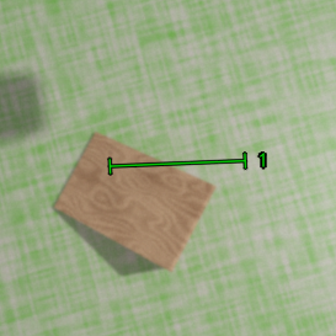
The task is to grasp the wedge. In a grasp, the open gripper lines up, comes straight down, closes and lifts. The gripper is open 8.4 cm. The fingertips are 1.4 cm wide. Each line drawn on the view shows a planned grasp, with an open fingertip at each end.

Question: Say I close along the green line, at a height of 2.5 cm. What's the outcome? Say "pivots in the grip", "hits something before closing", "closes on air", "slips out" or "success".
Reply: slips out
